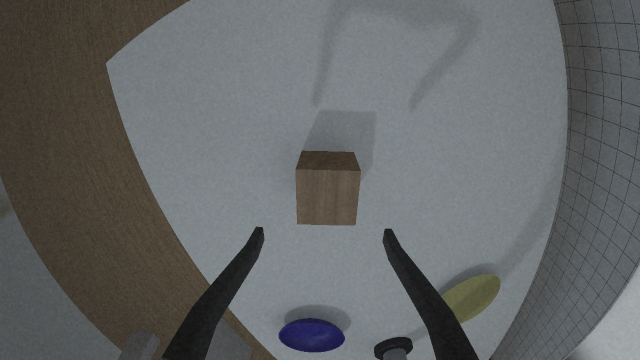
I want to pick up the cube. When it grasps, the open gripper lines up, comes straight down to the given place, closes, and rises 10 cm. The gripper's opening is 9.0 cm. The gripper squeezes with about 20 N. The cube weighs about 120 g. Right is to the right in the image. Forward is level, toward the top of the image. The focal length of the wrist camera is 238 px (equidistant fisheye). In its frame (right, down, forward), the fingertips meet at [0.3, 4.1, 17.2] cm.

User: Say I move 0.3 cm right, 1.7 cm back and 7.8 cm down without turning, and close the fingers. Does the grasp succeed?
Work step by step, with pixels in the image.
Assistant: Open fingertips: [285, 203] and [369, 204]
Their height above the table: 3.3 cm
Way in: clear.
The fingers overlap it by 2.5 cm from their tips.
Width at the pads: 5.7 cm
Once gripped, the pads press on it head-on.
Weight: about 120 g
Center of mass: [327, 186], 2.0 cm horizontally from the middle of where it's gripped
The pads can hold that.
Answer: Yes
